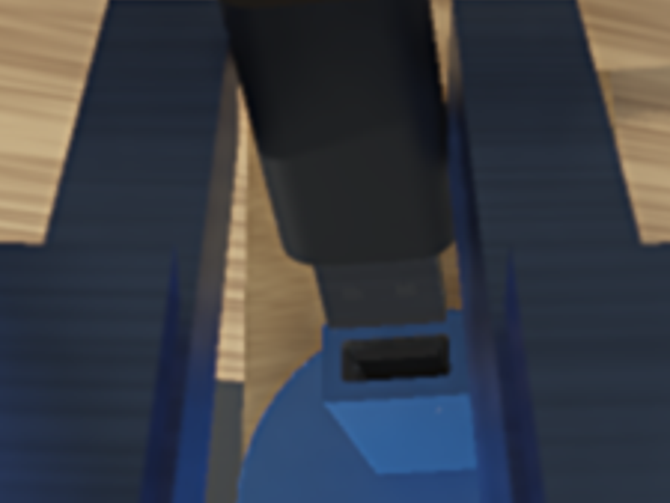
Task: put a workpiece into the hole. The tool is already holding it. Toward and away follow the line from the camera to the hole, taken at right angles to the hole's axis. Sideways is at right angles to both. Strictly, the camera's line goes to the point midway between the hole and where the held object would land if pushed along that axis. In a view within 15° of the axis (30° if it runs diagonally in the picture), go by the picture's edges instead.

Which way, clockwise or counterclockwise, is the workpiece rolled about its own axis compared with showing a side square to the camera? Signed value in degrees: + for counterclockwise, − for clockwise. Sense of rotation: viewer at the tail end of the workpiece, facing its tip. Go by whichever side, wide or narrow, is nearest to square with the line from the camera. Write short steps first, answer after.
Across its tip, its midline runs from [328, 314] to [446, 306]
Square to the camera, that would run from [329, 322] to [445, 299]
So it's rolled about 10° clockwise
Answer: -10

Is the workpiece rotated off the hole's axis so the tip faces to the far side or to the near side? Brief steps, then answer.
Tip at [387, 310]
30 mm back along its center line: [343, 89]
If it were straight, that would be at [335, 199]
The difference has a component of 107.6 px to the far side
At about 10.56 px/mm, that's 107.6 / 10.56 = 10.2 mm
Its tail end leans asin(10.2 / 30) = 20° that way, so its tip points to the near side
Answer: near side

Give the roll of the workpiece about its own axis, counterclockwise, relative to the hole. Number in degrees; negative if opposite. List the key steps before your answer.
Across its tip, its midline runs from [328, 314] to [446, 306]
Matched to the hole, that would run from [328, 314] to [446, 306]
So it's rolled about 0°
Answer: 0

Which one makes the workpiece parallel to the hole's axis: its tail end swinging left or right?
left

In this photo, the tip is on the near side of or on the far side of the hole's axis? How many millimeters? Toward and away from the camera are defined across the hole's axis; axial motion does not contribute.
near side, 2.0 mm

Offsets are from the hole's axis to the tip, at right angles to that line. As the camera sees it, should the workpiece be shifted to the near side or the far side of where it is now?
the far side
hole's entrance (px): [395, 358]
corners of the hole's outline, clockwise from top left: [340, 340], [449, 333], [450, 376], [341, 383]
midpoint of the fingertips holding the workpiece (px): [342, 59]
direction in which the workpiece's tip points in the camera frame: [0.15, 0.76, 0.63]
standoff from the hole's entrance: 21.5 mm
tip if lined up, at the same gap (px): [366, 300]
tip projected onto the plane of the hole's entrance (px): [413, 367]
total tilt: 22 deg
